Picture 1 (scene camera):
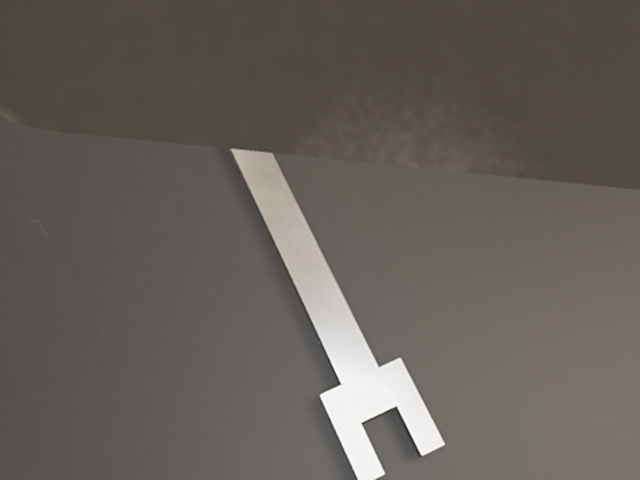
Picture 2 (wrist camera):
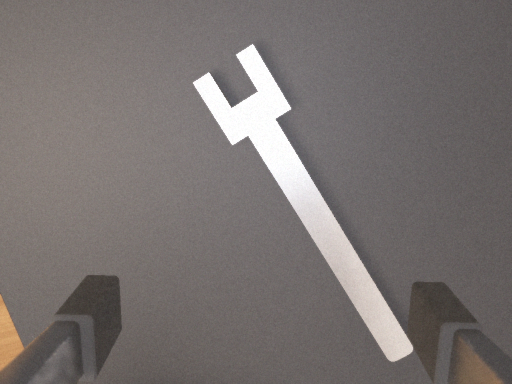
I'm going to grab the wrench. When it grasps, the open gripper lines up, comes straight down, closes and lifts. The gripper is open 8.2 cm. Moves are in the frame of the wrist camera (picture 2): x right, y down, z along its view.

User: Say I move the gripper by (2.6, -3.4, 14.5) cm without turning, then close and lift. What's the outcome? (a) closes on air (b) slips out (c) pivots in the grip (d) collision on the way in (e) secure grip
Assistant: e

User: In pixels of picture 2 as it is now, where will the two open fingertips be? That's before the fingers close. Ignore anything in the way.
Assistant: (233, 187) and (376, 190)

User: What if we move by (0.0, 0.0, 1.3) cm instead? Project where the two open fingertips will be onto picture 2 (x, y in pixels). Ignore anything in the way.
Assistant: (132, 294) and (395, 299)

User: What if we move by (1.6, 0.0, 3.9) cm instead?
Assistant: (194, 279) and (420, 283)
